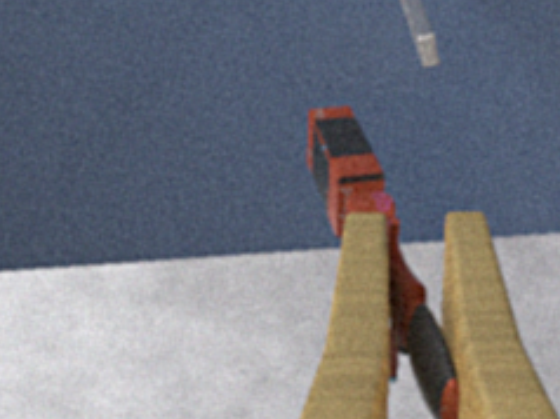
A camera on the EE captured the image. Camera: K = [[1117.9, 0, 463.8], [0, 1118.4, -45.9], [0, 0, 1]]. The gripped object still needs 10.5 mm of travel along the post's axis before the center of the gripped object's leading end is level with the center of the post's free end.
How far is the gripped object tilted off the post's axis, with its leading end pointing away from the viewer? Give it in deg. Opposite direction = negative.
0
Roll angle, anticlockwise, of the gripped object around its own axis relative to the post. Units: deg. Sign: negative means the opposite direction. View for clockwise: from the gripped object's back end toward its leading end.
-14
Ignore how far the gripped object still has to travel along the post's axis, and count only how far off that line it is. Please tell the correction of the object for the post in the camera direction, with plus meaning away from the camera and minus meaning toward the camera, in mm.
-4.4 mm
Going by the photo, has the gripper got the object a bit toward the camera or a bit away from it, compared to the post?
A bit away from the camera, 4.4 mm.
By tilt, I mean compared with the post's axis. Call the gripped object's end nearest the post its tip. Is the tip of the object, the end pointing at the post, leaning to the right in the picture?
No
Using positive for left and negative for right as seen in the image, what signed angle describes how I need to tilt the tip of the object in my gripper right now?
-8°
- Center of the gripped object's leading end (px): (328, 134)
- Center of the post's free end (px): (429, 51)
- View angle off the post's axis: 29°
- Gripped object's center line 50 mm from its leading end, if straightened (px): (362, 344)
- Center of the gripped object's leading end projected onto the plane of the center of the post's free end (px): (323, 102)
